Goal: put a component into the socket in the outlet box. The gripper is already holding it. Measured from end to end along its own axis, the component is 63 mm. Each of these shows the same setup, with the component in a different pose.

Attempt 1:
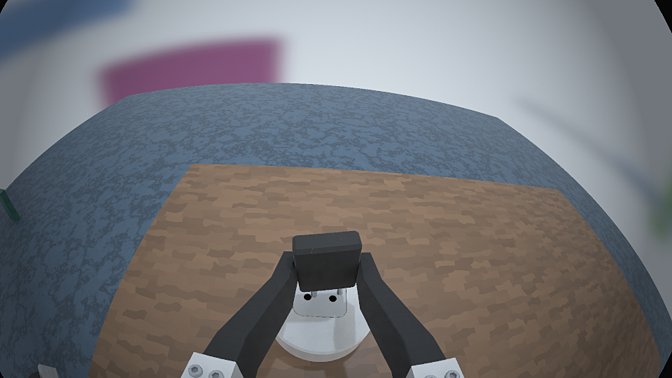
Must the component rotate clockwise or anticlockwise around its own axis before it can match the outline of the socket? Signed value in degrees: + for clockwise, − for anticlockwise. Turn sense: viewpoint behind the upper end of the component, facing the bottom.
8
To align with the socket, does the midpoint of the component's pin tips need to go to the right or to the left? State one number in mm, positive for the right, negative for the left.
-4.5
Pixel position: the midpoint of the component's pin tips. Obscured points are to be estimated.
[327, 294]
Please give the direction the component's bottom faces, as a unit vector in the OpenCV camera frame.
[-0.01, 0.79, 0.61]

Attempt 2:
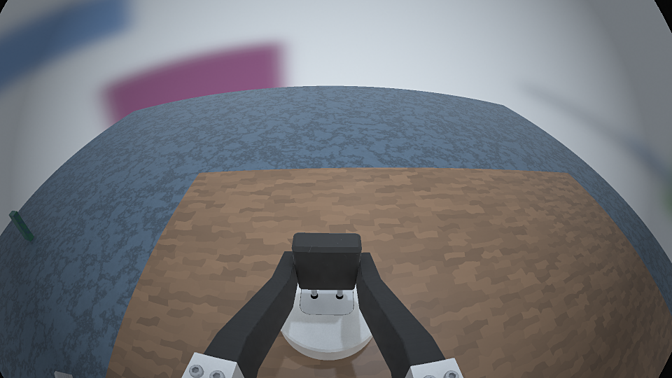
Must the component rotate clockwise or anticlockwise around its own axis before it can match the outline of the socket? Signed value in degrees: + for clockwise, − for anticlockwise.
0
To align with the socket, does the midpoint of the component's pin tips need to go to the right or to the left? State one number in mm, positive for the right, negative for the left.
0.0
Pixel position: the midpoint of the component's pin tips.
[327, 294]
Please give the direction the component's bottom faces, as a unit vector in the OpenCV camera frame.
[-0.01, 0.79, 0.61]

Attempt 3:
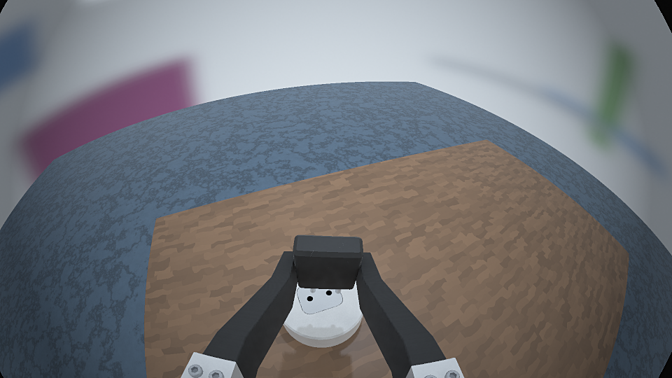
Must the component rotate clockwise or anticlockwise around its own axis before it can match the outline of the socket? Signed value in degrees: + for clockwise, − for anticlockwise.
-21
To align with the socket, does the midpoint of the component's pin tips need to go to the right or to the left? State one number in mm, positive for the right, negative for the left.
-5.1
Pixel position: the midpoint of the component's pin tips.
[325, 291]
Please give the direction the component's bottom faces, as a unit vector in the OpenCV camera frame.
[-0.04, 0.74, 0.67]

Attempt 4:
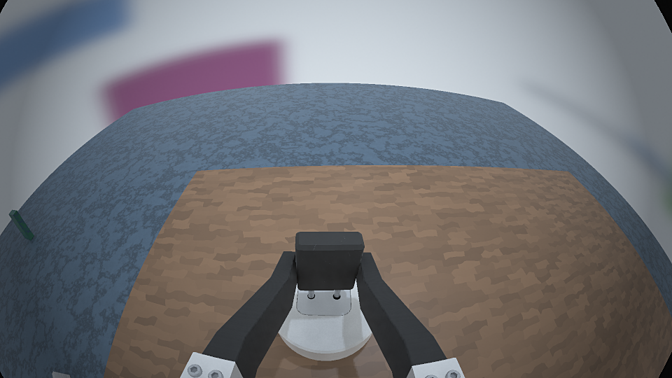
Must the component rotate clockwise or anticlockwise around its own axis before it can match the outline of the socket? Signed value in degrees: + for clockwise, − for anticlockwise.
5
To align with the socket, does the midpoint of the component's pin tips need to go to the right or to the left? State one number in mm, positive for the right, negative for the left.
0.0
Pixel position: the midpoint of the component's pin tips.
[324, 295]
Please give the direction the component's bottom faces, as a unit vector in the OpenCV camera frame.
[-0.07, 0.82, 0.57]

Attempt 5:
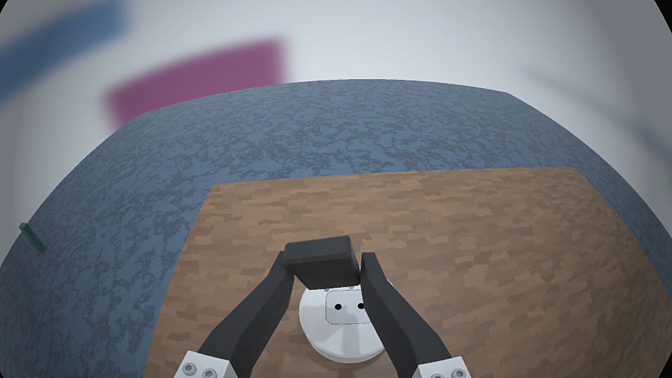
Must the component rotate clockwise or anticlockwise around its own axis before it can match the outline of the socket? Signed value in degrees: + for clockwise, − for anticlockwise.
0
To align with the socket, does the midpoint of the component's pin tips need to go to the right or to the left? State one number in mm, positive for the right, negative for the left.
8.7
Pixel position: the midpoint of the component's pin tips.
[339, 288]
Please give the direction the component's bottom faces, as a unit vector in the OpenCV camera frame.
[0.23, 0.67, 0.70]

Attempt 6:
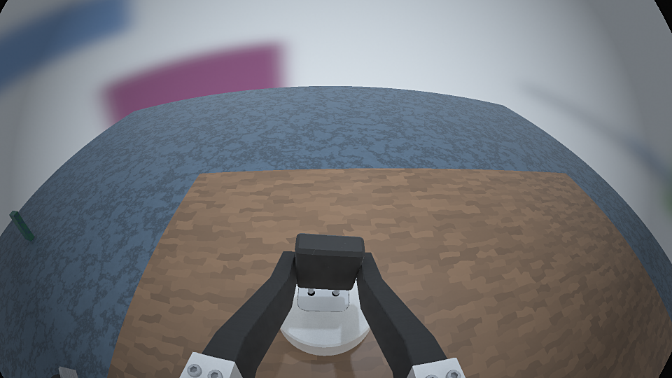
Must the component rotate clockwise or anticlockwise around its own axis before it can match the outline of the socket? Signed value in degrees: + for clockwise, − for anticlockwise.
0
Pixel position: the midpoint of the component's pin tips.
[323, 292]
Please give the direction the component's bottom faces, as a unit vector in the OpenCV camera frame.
[-0.09, 0.75, 0.65]

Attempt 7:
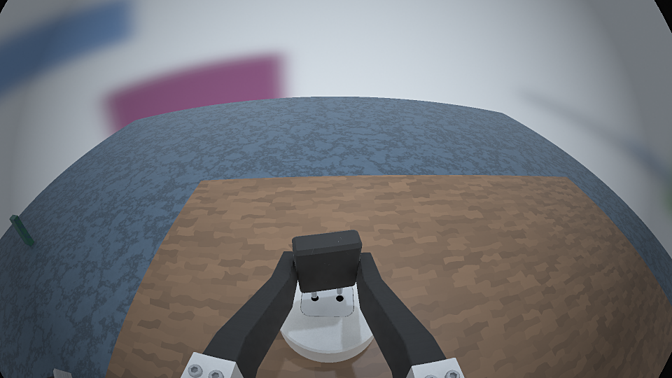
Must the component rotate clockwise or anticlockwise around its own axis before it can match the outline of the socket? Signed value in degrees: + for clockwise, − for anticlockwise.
11
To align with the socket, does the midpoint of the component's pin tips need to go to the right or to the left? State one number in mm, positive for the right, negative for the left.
0.2
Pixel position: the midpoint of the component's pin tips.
[327, 294]
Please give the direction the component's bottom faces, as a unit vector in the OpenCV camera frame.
[-0.01, 0.79, 0.61]

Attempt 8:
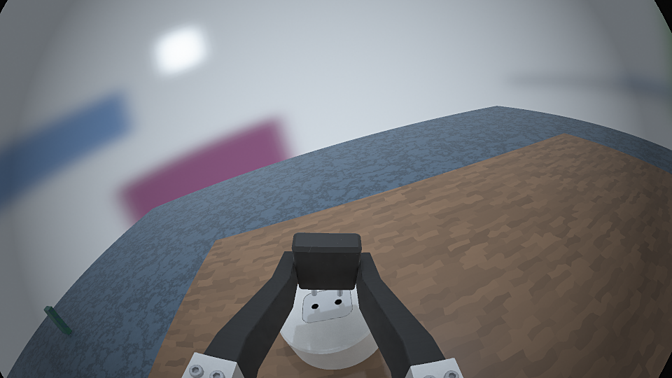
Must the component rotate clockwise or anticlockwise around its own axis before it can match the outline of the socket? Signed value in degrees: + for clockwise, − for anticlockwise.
-4
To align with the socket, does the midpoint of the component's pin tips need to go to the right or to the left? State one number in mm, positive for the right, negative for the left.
-3.5
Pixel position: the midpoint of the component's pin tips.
[327, 294]
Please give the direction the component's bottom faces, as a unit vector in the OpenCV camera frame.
[-0.01, 0.79, 0.61]
